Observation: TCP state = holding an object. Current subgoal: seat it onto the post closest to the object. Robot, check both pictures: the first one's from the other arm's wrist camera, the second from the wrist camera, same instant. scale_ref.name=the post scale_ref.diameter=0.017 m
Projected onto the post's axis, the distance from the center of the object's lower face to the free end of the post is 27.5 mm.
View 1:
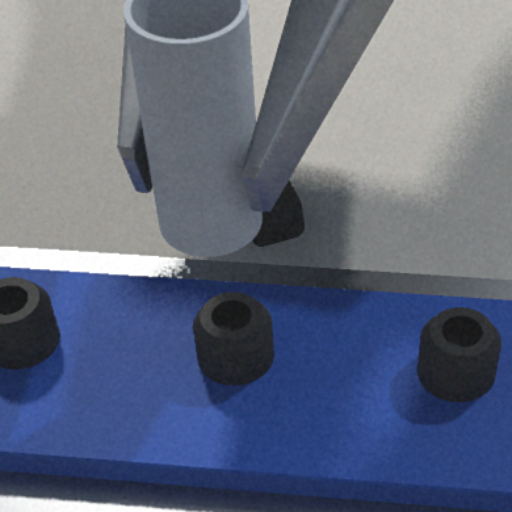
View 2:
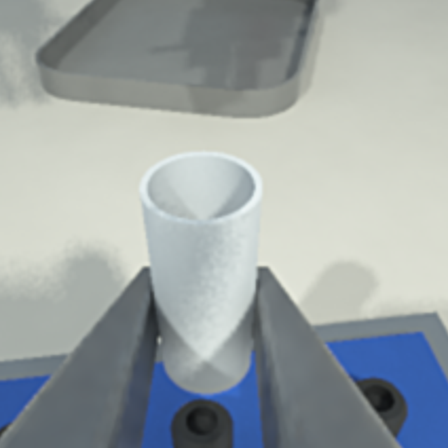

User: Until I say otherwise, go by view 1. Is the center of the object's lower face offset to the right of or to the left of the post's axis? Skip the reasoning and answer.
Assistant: left

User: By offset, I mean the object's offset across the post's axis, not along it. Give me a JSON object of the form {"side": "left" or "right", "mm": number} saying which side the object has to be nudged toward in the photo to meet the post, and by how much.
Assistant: {"side": "right", "mm": 2.0}

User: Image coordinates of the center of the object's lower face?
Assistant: (210, 220)

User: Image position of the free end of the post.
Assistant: (231, 315)

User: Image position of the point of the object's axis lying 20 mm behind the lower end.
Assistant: (201, 138)

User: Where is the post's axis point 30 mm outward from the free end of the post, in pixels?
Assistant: (220, 210)

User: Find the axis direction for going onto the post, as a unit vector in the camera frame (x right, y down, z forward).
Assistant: [0.02, 0.62, 0.78]

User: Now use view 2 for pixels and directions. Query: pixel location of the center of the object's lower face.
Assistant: (207, 356)

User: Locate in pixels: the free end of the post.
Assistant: (201, 420)

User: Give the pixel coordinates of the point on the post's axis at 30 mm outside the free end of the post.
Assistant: (198, 352)

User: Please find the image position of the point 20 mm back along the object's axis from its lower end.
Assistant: (205, 297)

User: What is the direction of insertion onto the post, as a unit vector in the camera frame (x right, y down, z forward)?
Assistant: [0.01, 0.68, 0.73]

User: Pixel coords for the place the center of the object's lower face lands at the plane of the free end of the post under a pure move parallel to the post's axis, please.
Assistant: (209, 418)

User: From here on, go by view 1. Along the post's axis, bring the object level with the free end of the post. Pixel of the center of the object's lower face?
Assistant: (221, 315)
